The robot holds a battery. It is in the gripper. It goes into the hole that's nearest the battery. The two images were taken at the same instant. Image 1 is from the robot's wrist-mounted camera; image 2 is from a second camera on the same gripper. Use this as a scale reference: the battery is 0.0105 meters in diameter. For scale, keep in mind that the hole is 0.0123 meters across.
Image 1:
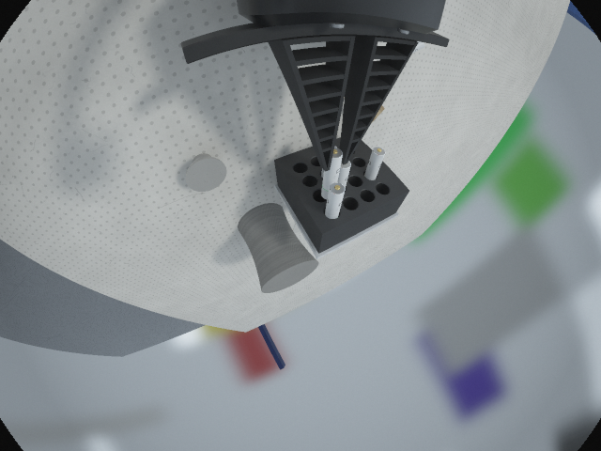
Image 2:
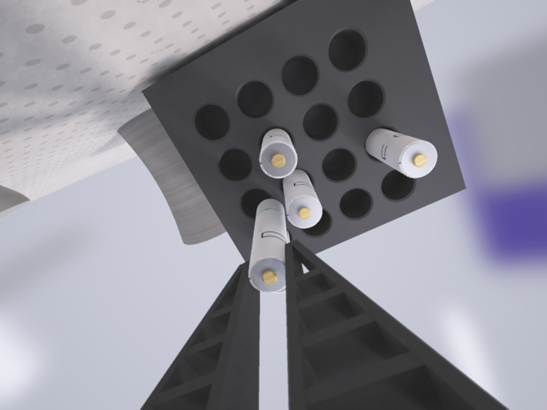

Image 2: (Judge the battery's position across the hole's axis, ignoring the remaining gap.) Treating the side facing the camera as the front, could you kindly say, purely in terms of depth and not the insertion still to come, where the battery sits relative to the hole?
Behind it
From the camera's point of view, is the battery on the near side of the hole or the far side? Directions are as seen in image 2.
The far side.
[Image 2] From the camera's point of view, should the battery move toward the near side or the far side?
Toward the near side.
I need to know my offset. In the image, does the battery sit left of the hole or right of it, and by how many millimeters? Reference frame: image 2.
Right of it, 5 mm
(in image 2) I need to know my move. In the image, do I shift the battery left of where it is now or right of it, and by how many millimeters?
Left of it, 5 mm
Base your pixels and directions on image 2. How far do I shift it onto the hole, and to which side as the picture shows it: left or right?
5 mm to the left
